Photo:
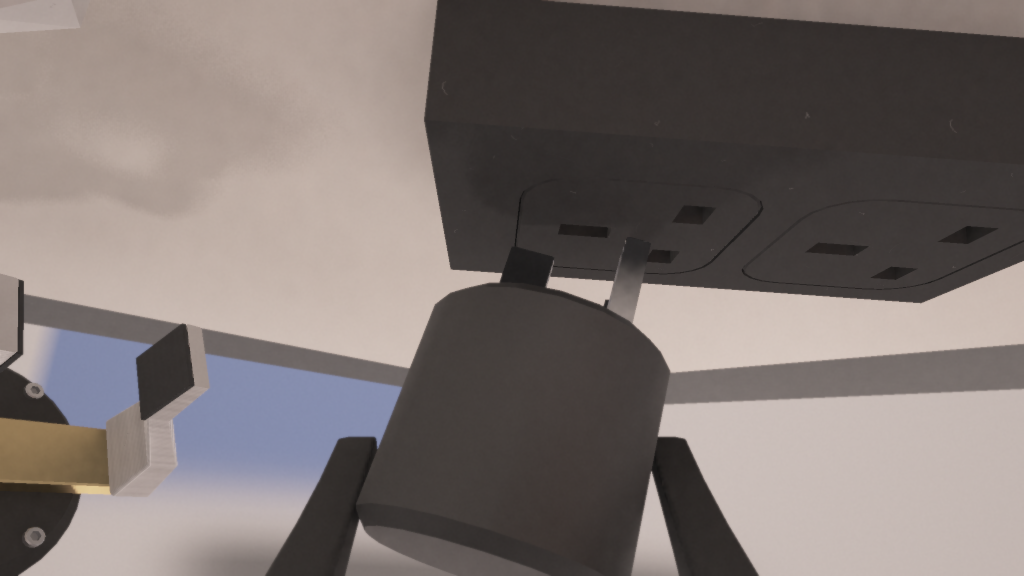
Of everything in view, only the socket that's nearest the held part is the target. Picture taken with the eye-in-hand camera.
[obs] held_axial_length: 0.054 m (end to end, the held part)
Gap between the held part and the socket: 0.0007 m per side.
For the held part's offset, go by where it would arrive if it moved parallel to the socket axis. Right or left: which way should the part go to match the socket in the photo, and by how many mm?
Right, 9.3 mm

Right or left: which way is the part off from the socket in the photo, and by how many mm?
Left, 9.3 mm

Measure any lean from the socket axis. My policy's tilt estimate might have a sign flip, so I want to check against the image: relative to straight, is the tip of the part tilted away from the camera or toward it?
The tip is tilted away from the camera.

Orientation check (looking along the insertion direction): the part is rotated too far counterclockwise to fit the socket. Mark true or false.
True

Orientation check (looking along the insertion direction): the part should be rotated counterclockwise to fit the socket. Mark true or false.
False

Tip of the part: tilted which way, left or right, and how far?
11° to the right
